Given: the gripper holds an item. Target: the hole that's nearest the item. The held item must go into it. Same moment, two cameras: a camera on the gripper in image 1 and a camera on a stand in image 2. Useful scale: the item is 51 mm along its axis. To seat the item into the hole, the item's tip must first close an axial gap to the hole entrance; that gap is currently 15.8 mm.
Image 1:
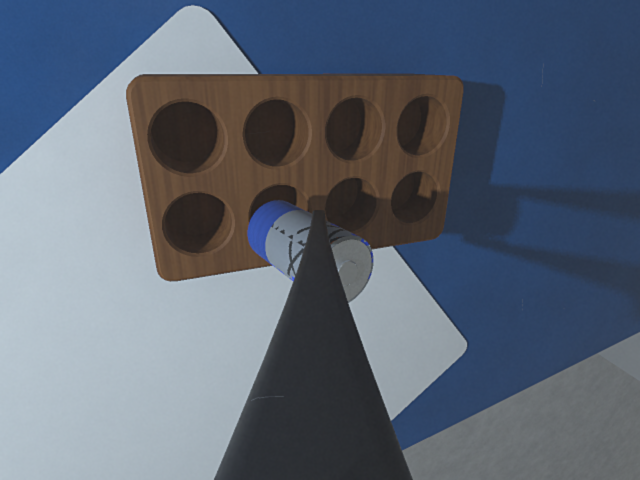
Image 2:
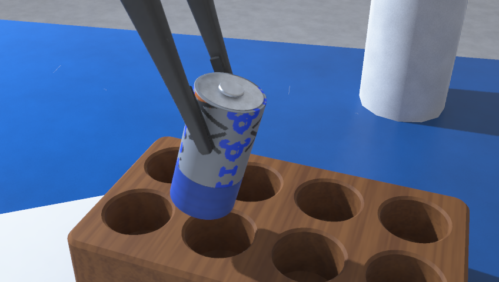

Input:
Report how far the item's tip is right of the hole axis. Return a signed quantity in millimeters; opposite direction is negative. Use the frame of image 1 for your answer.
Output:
-7.2
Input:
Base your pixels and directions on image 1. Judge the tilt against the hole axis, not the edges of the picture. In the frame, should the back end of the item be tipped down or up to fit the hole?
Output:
down
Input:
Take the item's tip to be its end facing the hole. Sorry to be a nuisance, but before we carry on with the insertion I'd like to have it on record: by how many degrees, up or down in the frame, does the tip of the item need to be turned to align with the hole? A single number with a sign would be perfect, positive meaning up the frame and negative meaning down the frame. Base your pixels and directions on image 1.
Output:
+2°
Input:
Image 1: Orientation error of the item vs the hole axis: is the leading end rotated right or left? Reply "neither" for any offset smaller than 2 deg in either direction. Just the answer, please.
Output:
left
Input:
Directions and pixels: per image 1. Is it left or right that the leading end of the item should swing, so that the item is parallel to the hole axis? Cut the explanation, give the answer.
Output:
right
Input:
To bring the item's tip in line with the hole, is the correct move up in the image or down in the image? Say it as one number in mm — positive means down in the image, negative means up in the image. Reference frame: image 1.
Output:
-0.1
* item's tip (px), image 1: (274, 229)
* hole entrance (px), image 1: (281, 214)
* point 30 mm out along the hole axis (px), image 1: (301, 239)
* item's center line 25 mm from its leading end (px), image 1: (305, 248)
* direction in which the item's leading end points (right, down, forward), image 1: [-0.56, -0.31, 0.77]
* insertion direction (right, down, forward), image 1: [-0.36, -0.38, 0.85]
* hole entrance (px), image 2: (219, 231)
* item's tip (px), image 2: (202, 197)
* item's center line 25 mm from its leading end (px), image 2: (215, 147)
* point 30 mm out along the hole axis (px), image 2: (219, 171)
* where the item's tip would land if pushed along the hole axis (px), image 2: (203, 227)
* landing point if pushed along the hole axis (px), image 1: (266, 217)
